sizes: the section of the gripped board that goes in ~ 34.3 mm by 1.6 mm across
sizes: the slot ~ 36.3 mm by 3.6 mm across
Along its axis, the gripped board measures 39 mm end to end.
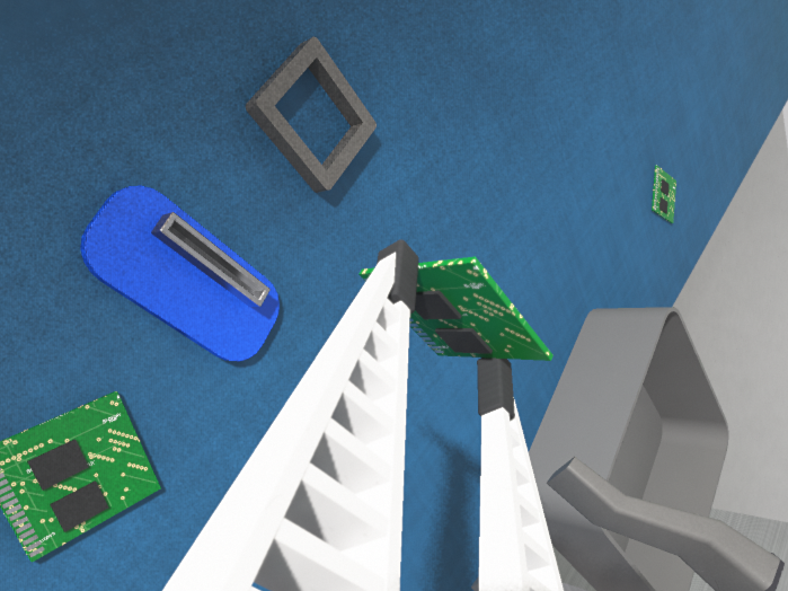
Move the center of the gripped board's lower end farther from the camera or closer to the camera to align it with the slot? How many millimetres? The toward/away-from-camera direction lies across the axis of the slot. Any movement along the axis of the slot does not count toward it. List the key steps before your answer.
Leading end at [401, 315], slot at [220, 262]
Gap along the axis ≈ 71.2 mm
Pushed straight in, it lands at [255, 317]
Its miss has a component of 28.6 px farther from the camera
Scale that way ≈ 2.74 px/mm
Offset = 28.6 / 2.74 = 10.4 mm
Answer: 10.4 mm closer

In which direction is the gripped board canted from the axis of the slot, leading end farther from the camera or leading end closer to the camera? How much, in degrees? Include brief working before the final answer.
Leading end at [401, 315]
30 mm back along its center line: [487, 313]
If it were straight, that would be at [492, 313]
The difference has a component of 5.1 px closer to the camera
At about 2.68 px/mm, that's 5.1 / 2.68 = 1.9 mm
Its back end leans asin(1.9 / 30) = 4° that way, so its leading end points farther from the camera
Answer: 4° farther

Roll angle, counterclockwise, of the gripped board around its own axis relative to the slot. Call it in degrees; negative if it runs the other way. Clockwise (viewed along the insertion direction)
-4

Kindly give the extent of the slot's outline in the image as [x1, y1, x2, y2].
[169, 220, 264, 299]

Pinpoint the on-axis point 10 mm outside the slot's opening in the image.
[236, 259]

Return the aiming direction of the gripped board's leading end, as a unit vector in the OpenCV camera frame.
[-0.70, -0.04, 0.71]
